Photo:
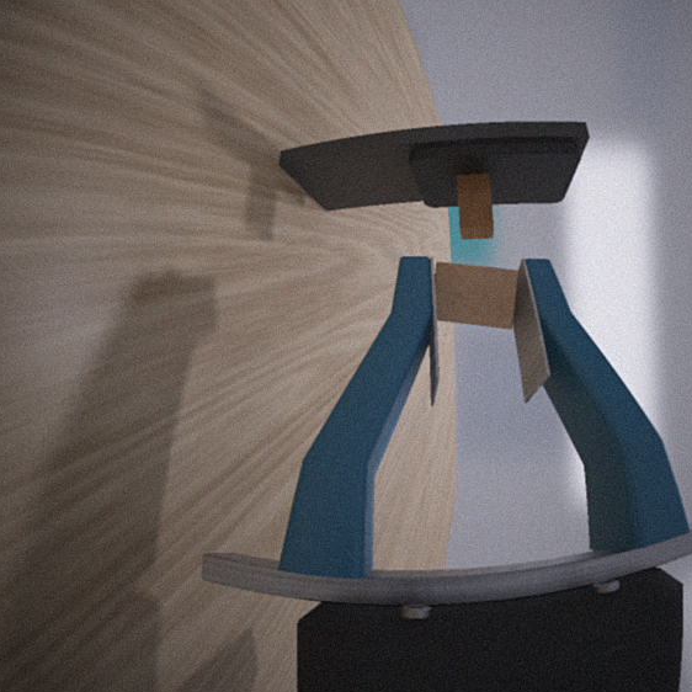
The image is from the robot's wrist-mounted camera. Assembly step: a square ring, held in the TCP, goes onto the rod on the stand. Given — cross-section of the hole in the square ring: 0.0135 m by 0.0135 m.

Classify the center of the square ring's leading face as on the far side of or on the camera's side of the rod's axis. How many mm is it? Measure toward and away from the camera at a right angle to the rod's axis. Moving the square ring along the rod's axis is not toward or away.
camera's side, 33.8 mm
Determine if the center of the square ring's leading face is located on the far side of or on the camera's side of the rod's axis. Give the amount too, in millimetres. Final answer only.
camera's side, 33.8 mm
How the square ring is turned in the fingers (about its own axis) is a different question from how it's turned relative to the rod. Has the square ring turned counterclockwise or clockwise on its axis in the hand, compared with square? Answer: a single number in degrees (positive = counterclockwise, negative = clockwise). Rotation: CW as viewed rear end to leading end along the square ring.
12
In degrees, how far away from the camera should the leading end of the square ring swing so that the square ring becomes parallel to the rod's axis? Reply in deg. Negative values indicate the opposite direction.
8
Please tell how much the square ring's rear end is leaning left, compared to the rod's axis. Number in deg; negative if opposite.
8
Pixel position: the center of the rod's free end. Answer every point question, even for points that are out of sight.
(477, 233)
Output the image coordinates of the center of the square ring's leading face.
(477, 270)
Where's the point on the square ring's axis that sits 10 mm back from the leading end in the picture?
(473, 305)
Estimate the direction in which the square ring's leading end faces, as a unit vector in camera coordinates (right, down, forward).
[0.11, -0.99, -0.03]
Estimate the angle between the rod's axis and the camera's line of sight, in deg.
70°
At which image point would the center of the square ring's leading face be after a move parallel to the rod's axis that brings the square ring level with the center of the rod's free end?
(472, 194)
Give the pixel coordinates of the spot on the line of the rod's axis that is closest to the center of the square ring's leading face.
(479, 293)
